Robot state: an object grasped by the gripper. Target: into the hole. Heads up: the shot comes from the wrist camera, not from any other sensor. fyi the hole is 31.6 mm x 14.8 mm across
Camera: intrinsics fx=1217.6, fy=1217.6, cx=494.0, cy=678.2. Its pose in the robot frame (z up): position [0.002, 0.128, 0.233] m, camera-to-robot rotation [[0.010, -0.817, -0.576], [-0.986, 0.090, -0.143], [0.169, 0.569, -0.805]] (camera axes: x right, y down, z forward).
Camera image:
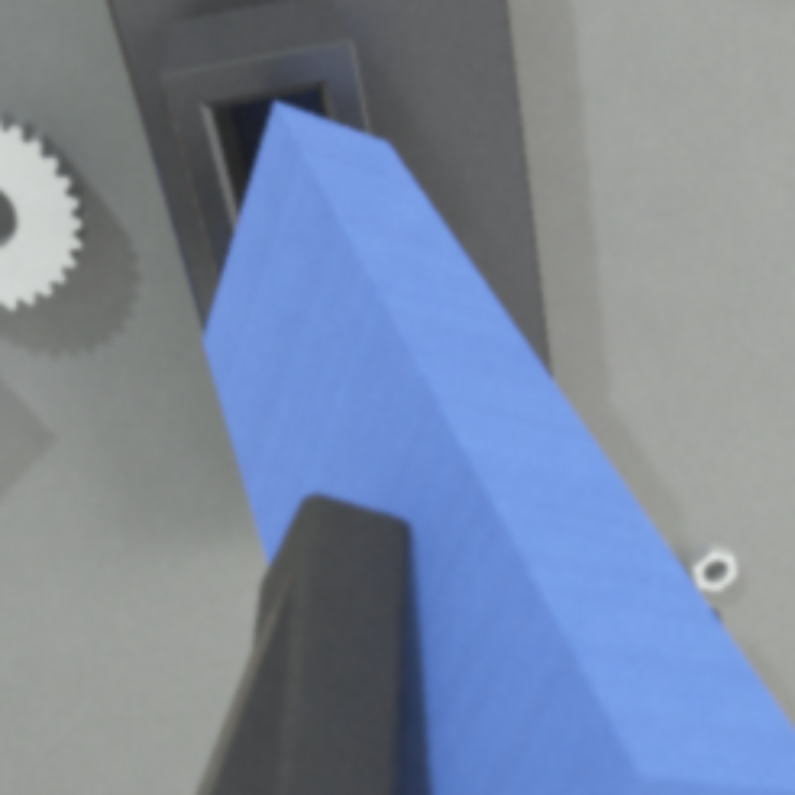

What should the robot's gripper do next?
Tilt the object's back end 8 deg left and 7 deg up in the image, pivoting on its leading end. Roll it 31 deg counterclockwise, as seen from its back end. Move the object 1 mm right and 1 mm down in the image. Then slide it straight in.
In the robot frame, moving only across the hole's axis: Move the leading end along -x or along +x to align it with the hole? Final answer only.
-x
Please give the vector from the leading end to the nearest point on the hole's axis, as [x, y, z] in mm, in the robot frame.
[-1.2, -0.8, 0.0]
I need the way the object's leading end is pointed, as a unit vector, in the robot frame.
[0.13, 0.14, -0.98]
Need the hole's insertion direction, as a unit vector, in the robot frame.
[0.00, 0.00, -1.00]
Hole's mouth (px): (294, 222)
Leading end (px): (292, 244)
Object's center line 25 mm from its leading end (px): (333, 333)
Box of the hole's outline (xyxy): [210, 89, 370, 342]
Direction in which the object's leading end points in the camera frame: [-0.30, -0.65, 0.70]
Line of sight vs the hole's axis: 15 deg
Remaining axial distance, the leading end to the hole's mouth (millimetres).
Unclear when looking along the axis: about 2 to 21 mm. A side view would help.
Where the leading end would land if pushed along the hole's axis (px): (288, 213)
